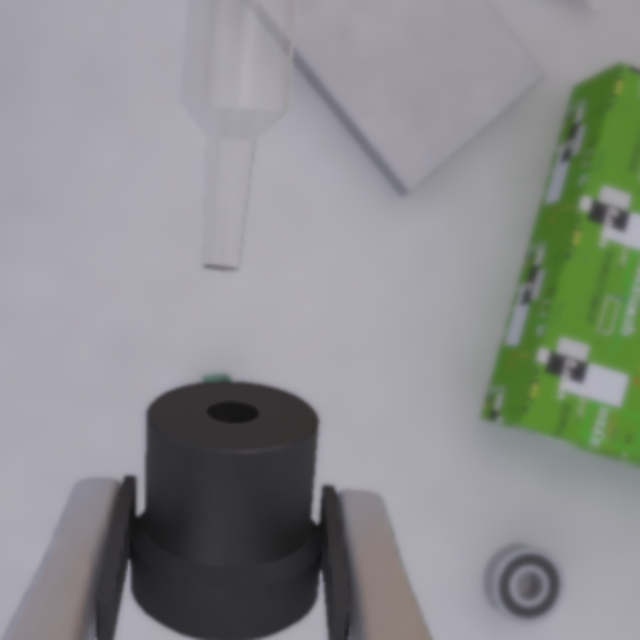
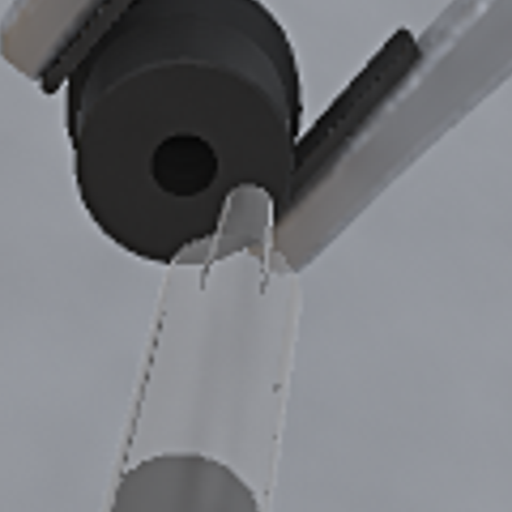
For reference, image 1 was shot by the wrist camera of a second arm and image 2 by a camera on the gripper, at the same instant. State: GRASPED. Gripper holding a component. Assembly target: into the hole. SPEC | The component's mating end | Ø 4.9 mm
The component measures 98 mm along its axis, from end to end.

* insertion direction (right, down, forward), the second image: [0.02, -0.41, 0.91]
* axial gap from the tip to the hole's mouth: 18.4 mm
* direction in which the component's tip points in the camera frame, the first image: [-0.09, 0.97, 0.23]
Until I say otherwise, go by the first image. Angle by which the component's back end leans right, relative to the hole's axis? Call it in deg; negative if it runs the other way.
+2
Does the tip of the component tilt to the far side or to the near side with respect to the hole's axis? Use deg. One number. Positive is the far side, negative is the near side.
-8
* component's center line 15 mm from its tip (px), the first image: (232,117)
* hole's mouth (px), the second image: (184,165)
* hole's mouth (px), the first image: (233,412)
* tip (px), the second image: (249,207)
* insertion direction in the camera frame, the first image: [-0.05, 0.93, 0.35]
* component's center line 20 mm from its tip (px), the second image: (225,323)
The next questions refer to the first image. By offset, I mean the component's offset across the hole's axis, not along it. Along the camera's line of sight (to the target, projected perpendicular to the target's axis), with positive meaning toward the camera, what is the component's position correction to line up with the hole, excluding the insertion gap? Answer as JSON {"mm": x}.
{"mm": -5.6}
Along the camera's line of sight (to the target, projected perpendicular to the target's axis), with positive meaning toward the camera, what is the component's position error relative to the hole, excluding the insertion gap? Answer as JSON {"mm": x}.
{"mm": 5.6}
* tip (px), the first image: (220,267)
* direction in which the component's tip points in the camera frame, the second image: [0.13, -0.48, 0.87]
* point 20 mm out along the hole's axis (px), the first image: (241,239)
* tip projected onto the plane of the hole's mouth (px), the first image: (213,432)
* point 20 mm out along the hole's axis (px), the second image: (185,249)
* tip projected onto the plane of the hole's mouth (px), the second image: (243,132)
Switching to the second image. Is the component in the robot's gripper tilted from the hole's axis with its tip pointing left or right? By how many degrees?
7° right
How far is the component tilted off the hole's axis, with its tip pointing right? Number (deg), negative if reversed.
+7
